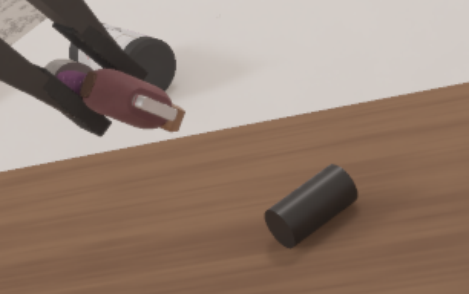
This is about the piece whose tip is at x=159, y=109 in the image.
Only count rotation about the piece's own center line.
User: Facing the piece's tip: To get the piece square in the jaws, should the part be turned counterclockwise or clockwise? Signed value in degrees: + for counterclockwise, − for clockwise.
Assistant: -16
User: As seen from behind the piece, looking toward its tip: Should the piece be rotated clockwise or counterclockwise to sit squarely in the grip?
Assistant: Counterclockwise
